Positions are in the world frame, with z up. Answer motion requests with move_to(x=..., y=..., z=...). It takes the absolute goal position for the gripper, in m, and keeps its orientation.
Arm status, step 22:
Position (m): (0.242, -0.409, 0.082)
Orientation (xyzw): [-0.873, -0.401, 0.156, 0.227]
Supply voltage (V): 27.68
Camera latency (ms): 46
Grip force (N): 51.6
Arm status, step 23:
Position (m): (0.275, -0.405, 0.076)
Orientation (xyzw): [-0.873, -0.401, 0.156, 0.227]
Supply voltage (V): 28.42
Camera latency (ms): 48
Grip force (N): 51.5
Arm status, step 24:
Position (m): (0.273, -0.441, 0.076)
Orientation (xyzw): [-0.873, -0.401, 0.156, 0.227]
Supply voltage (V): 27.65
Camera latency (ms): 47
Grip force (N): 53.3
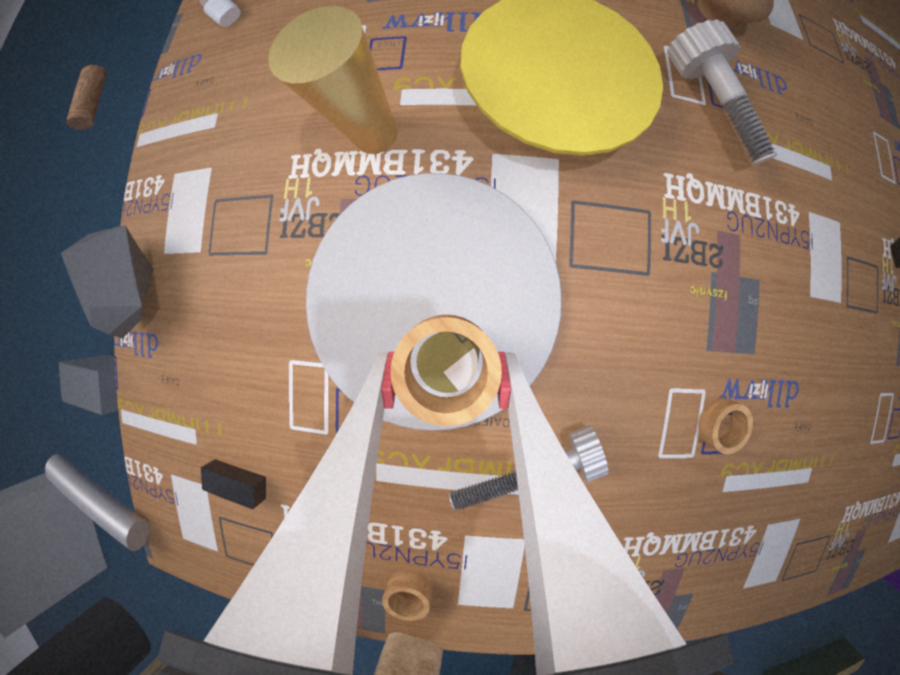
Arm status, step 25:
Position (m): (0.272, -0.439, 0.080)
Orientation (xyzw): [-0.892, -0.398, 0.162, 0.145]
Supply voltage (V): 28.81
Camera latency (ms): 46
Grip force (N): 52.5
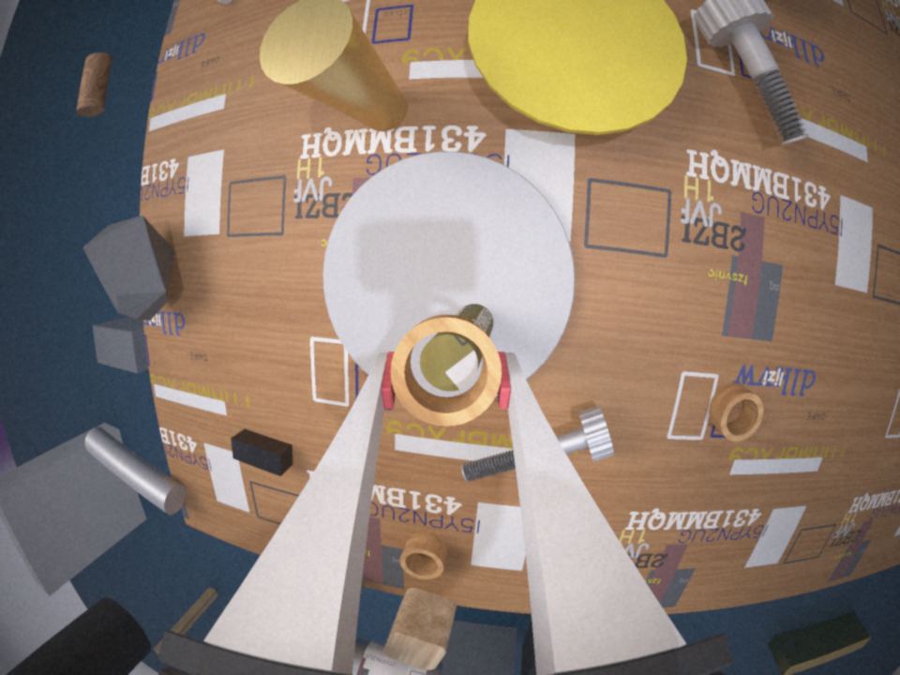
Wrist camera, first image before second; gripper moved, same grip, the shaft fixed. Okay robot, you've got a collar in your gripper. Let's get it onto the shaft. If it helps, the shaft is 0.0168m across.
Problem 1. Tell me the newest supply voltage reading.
28.81 V
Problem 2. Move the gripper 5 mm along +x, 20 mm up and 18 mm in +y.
move_to(x=0.277, y=-0.421, z=0.100)
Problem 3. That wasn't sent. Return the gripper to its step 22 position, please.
move_to(x=0.242, y=-0.409, z=0.082)
